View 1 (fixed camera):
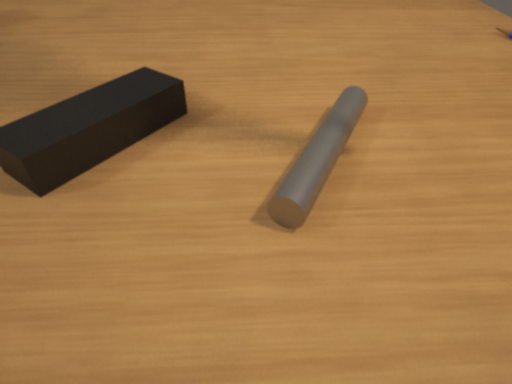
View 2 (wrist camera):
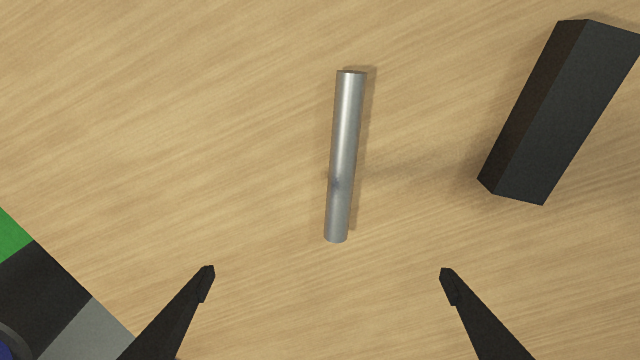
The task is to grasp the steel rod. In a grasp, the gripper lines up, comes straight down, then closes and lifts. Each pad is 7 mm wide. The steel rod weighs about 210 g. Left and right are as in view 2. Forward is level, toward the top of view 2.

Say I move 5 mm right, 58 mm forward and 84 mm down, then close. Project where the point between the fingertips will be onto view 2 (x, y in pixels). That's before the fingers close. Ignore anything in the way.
(335, 95)

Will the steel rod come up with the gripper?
Yes.

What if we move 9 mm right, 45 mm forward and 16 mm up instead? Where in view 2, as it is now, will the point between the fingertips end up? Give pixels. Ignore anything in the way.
(356, 197)

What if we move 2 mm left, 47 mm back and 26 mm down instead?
(321, 302)

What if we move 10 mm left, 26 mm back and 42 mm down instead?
(309, 254)

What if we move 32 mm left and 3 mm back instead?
(251, 275)

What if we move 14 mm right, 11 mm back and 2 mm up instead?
(357, 294)

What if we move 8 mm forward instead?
(326, 257)

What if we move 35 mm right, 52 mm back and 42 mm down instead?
(383, 290)
